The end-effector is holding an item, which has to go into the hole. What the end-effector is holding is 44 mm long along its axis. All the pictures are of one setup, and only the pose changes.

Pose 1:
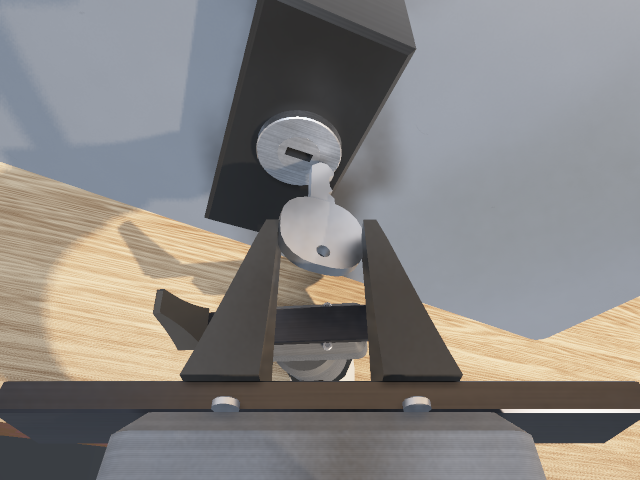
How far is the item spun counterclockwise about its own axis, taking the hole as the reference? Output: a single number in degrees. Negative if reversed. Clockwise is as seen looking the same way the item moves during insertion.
0
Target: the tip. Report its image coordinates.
[322, 166]
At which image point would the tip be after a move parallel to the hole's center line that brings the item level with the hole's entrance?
[322, 162]

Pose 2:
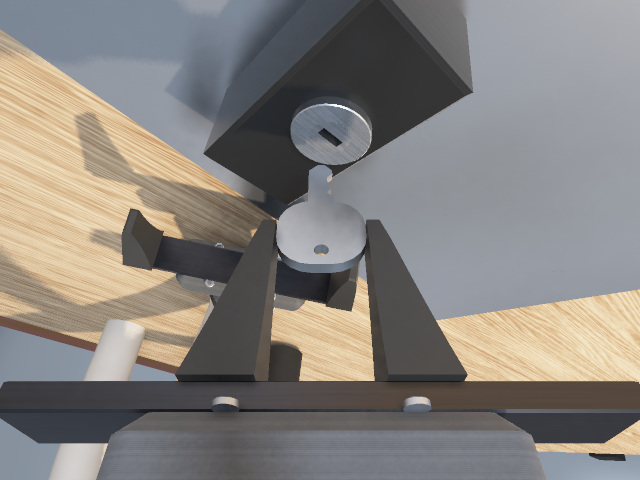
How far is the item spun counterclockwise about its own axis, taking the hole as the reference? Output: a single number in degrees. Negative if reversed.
43
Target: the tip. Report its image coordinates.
[321, 168]
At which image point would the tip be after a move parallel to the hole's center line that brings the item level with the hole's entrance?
[325, 142]
